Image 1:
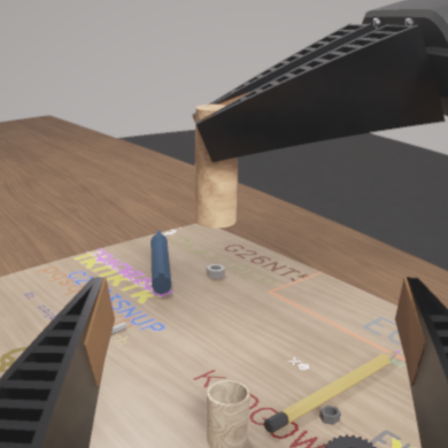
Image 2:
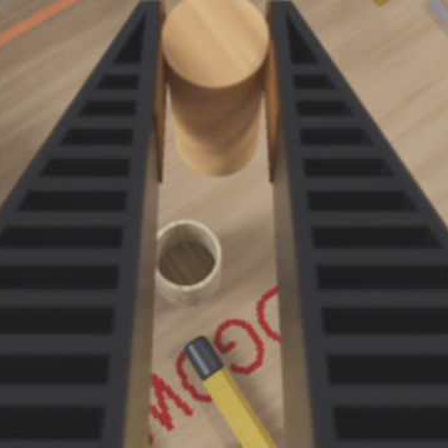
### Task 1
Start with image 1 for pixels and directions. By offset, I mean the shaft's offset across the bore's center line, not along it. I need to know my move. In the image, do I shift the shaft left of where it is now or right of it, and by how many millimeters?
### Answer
Right of it, 8 mm
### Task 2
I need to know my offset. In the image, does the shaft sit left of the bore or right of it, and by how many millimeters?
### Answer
Left of it, 8 mm
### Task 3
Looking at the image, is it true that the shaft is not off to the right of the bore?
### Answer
Yes
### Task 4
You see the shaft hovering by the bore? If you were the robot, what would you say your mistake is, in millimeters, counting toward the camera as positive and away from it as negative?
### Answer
-7 mm
